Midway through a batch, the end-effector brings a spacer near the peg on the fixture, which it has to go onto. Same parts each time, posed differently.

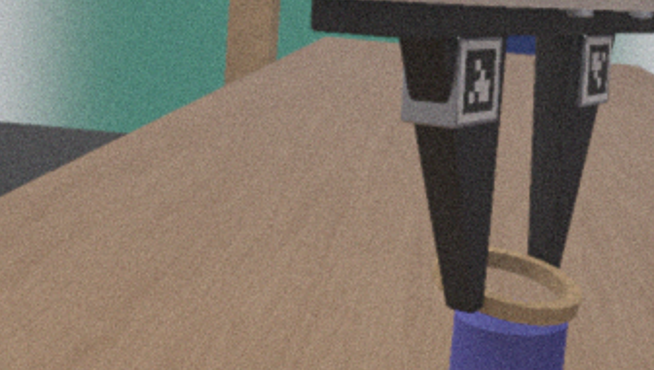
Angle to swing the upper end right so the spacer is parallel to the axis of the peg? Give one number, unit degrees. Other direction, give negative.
-9
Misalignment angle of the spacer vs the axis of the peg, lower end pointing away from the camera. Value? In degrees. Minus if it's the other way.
4
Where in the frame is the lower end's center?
[504, 291]
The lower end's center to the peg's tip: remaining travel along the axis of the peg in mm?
5 mm

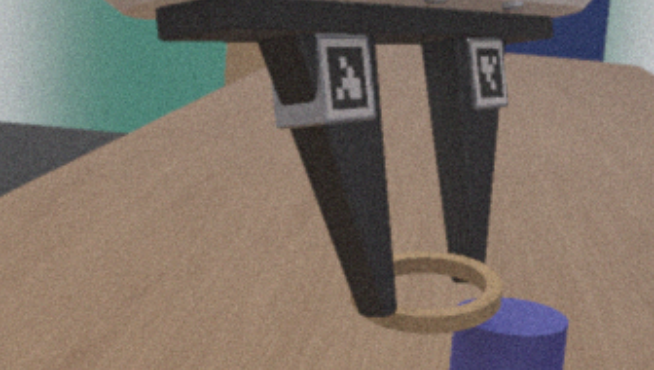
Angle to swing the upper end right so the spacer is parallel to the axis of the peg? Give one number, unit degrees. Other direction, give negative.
3
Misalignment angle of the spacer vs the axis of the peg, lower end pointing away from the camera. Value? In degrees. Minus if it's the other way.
8
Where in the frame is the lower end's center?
[426, 298]
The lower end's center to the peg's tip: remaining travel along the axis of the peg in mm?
3 mm

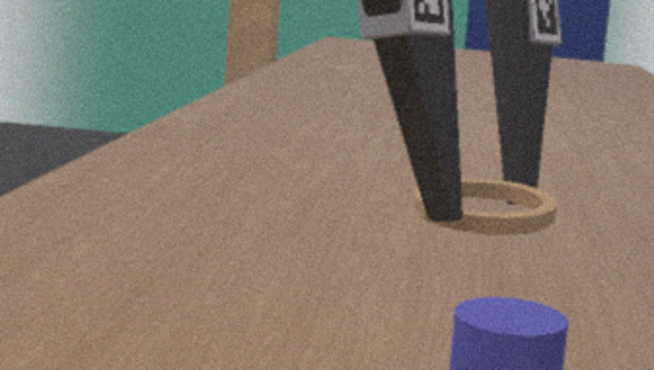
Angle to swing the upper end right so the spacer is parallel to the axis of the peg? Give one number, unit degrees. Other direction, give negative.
1
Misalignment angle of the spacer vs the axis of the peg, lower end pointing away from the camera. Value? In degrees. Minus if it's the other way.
3
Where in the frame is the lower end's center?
[484, 213]
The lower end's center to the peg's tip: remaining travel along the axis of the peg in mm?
19 mm

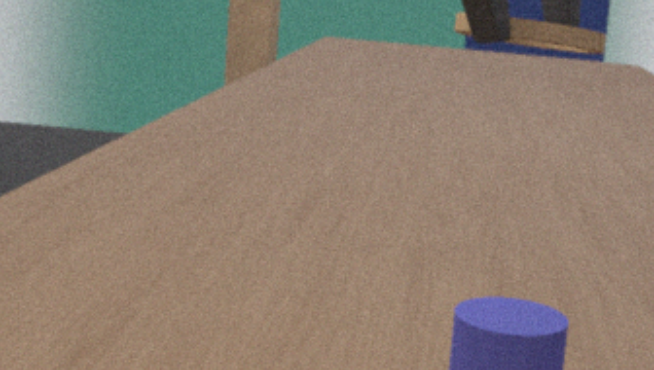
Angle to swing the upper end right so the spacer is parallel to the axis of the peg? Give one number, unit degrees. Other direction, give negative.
-3
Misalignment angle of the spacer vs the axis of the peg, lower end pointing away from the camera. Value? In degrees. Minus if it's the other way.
-6
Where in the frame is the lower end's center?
[528, 42]
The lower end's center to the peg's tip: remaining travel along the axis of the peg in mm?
60 mm
